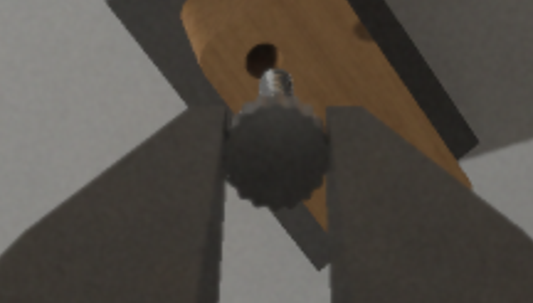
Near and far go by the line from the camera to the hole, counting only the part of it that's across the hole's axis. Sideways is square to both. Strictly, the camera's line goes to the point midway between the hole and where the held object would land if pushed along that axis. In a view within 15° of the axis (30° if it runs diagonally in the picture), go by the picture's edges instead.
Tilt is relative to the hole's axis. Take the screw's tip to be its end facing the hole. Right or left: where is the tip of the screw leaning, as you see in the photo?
right
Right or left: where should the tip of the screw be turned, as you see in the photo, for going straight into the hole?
left
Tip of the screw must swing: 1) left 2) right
1
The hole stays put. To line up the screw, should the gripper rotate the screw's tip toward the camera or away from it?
Rotate the tip 13° toward the camera.
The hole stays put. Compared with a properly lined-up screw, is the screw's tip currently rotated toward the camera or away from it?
The tip is rotated 13° away from the camera.
